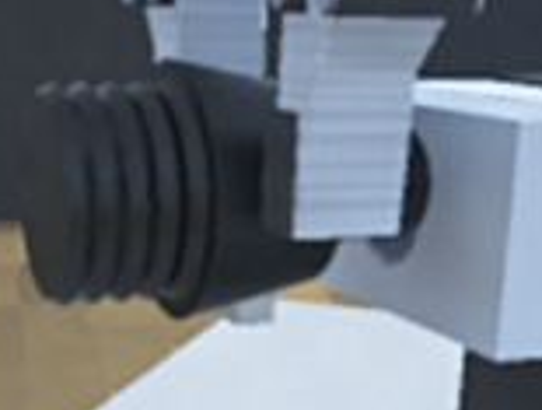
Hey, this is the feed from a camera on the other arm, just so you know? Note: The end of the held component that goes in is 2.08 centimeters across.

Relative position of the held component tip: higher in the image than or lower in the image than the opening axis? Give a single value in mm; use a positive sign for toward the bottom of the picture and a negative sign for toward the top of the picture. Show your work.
Tip at (404,181), opening at (388,206)
Gap along the axis ≈ 0.5 mm
Pushed straight in, it lands at (406,181)
Its miss has a component of 24.9 px toward the top of the picture
Scale that way ≈ 5.32 px/mm
Offset = 24.9 / 5.32 = 4.7 mm
So: -4.7
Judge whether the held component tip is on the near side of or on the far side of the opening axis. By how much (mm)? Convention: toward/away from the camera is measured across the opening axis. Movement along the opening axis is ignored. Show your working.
Tip at (404,181), opening at (388,206)
Gap along the axis ≈ 0.5 mm
Pushed straight in, it lands at (406,181)
Its miss has a component of 18.0 px to the near side
Scale that way ≈ 2.75 px/mm
Offset = 18.0 / 2.75 = 6.5 mm
So: Near side, 6.5 mm
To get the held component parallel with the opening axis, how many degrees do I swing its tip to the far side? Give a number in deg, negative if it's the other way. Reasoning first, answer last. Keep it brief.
Tip at (404,181)
50 mm back along its center line: (151,192)
If it were straight, that would be at (155,187)
The difference has a component of 3.7 px to the far side
At about 2.02 px/mm, that's 3.7 / 2.02 = 1.8 mm
Its back end leans asin(1.8 / 50) = 2° that way, so its tip points to the near side
So: 2
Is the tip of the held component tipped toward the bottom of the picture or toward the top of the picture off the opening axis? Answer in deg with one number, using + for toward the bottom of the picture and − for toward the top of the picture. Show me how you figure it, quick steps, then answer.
Tip at (404,181)
50 mm back along its center line: (151,192)
If it were straight, that would be at (155,187)
The difference has a component of 4.1 px toward the bottom of the picture
At about 5.8 px/mm, that's 4.1 / 5.8 = 0.7 mm
Its back end leans asin(0.7 / 50) = 1° that way, so its tip points toward the top of the picture
So: -1
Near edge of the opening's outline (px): (418,206)
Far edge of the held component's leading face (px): (379,182)
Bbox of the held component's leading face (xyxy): [379, 127, 431, 234]
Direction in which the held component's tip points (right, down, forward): [0.94, -0.09, 0.32]
